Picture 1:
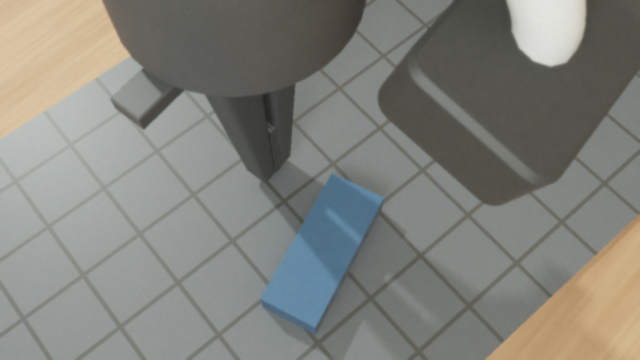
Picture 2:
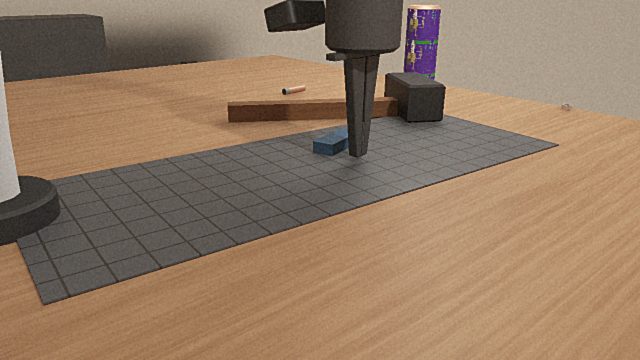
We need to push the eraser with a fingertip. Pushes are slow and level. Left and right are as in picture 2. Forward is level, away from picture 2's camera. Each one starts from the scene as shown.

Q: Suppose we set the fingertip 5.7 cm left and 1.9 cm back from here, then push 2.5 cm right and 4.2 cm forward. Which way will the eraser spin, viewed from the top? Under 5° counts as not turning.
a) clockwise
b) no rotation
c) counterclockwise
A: b

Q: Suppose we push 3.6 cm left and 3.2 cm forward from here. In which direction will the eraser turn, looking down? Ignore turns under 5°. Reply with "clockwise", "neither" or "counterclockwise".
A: clockwise

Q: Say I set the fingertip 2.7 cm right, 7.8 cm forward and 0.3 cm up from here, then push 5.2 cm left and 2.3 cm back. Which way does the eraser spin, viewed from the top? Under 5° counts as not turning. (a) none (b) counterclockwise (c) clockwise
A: b

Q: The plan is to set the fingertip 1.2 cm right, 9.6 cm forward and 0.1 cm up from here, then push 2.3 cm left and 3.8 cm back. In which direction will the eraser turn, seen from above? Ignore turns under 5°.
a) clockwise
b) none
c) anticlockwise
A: b

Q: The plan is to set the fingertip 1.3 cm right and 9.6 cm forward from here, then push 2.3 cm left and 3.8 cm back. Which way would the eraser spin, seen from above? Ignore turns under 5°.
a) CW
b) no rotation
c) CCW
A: b

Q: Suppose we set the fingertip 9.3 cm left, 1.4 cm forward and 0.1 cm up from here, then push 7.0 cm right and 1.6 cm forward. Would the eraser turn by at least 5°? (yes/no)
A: yes
